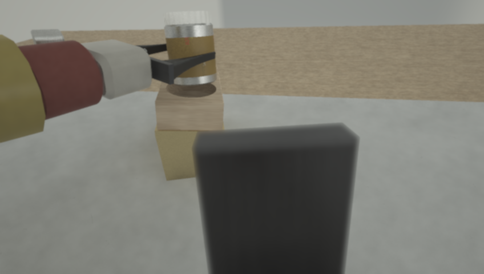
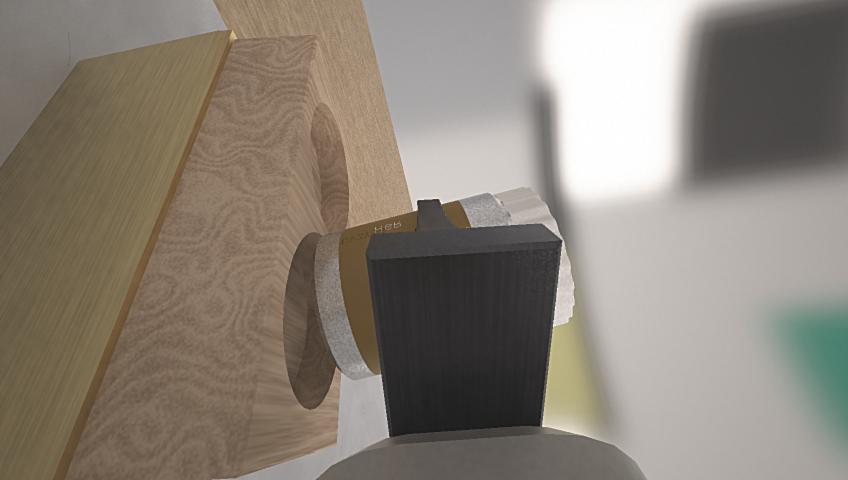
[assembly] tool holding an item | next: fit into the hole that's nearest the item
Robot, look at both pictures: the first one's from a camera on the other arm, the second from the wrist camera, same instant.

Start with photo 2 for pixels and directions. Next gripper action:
Swing the item's rear end 11° down in the image and 3° away from the camera, pivoting on its leading end. Shift the item 3.3 mm down in the image and 5.1 mm toward the camera. Then guide it straight in.
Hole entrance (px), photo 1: (191, 87)
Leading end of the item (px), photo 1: (194, 81)
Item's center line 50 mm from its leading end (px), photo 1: (190, 38)
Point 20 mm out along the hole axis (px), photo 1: (191, 71)
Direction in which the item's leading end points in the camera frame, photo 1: [0.05, 0.92, 0.38]
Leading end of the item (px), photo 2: (340, 305)
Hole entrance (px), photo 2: (319, 315)
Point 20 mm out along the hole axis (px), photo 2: (374, 312)
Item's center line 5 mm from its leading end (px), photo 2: (353, 301)
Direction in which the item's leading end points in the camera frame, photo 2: [-0.97, 0.25, 0.02]
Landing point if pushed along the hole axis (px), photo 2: (323, 306)
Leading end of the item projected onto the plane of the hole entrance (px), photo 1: (194, 86)
